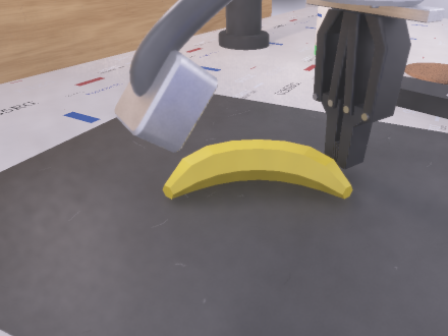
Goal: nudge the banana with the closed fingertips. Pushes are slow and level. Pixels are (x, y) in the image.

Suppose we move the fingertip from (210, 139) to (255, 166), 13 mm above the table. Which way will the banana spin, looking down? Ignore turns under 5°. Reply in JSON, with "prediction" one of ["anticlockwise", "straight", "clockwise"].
{"prediction": "anticlockwise"}
